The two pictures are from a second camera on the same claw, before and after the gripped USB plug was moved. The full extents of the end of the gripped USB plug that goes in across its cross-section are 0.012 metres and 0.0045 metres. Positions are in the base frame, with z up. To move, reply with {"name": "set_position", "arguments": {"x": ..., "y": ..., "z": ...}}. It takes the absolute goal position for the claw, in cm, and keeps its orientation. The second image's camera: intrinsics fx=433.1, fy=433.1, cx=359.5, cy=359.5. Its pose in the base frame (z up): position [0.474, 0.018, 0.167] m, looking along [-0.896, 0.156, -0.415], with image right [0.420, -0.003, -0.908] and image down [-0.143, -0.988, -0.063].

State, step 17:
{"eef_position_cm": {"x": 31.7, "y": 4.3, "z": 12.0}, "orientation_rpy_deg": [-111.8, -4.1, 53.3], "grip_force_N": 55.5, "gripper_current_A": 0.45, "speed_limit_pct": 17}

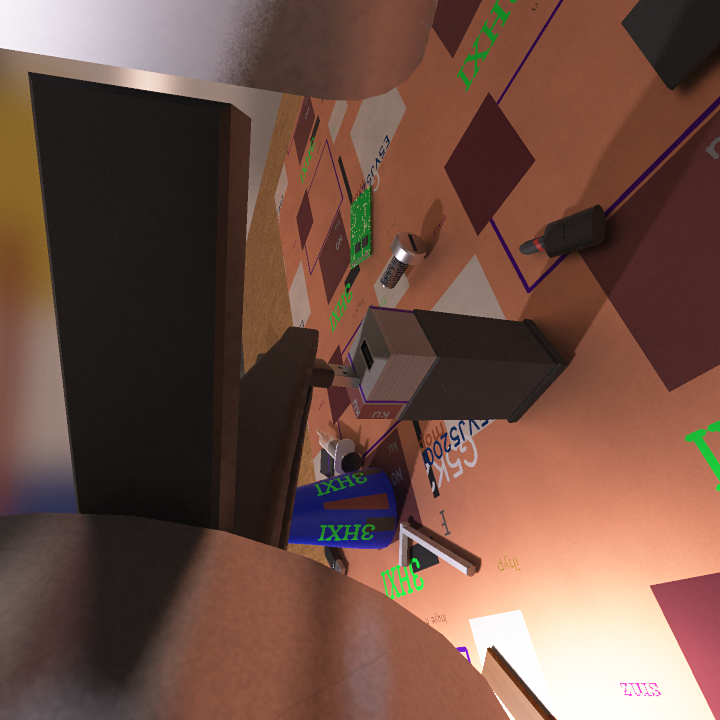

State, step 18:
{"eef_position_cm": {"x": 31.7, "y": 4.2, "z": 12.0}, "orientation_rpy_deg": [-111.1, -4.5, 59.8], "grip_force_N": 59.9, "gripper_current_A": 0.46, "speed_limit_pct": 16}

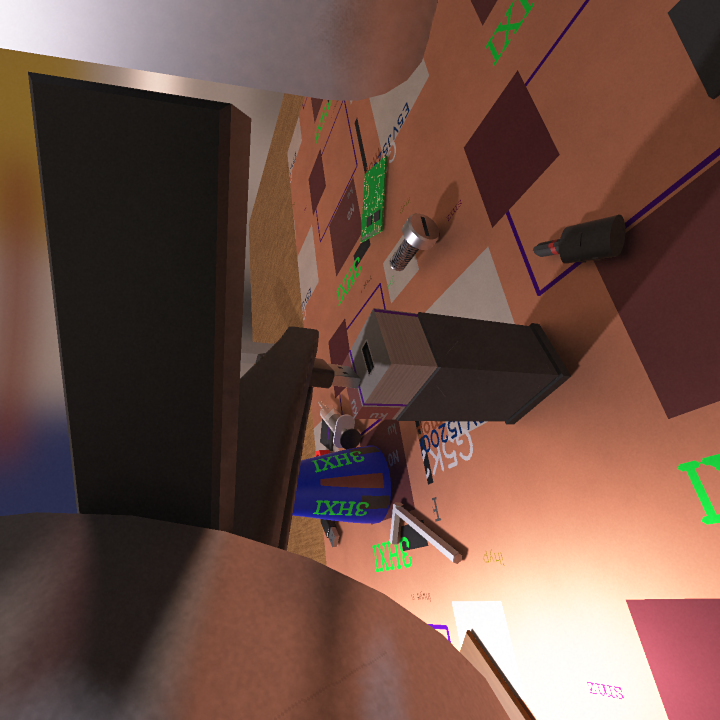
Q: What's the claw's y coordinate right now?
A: 4.2
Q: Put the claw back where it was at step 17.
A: {"name": "set_position", "arguments": {"x": 31.7, "y": 4.3, "z": 12.0}}
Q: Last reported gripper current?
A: 0.46 A
